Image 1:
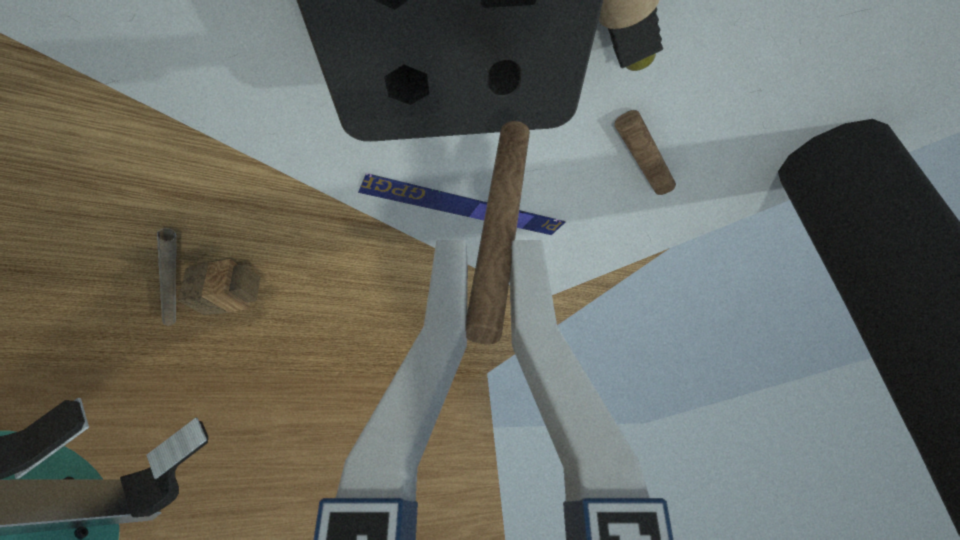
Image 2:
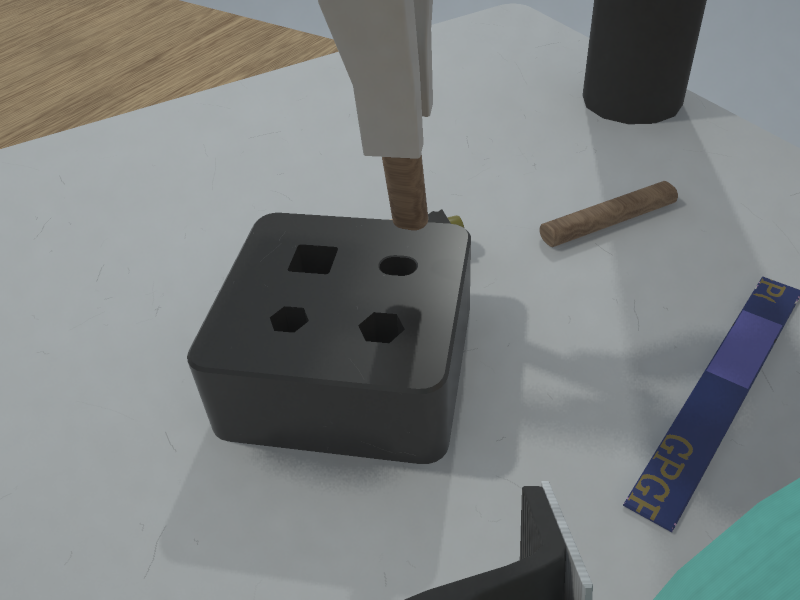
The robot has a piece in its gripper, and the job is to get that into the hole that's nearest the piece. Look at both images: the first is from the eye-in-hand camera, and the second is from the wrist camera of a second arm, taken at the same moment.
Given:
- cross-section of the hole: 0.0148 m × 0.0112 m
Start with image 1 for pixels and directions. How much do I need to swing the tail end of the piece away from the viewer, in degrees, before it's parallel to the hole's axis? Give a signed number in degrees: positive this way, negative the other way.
+3

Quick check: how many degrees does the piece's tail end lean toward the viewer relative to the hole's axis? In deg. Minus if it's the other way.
+3

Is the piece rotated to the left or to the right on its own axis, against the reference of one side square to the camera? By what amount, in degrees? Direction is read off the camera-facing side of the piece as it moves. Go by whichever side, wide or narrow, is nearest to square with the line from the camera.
4° right

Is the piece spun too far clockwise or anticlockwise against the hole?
clockwise

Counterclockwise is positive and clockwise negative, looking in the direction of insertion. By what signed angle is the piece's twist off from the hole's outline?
-7°

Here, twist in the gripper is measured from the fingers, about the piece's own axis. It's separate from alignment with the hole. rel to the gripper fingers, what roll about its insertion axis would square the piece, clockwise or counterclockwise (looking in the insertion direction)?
counterclockwise

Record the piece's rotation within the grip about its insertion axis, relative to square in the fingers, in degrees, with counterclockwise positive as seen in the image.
-7°

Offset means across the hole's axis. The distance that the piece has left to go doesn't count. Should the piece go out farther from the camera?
No
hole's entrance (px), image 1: (504, 79)
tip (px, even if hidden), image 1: (514, 135)
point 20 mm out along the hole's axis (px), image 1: (511, 118)
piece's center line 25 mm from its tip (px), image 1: (505, 191)
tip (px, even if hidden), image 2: (410, 219)
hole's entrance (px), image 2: (398, 265)
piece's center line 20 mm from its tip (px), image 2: (405, 184)
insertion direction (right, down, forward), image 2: [0.05, 0.73, 0.68]
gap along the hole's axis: 22.0 mm
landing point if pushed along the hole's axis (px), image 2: (412, 264)
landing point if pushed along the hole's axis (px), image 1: (506, 92)

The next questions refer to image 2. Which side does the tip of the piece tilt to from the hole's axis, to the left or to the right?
right

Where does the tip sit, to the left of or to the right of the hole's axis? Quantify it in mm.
5.8 mm right

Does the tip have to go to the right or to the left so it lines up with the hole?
left
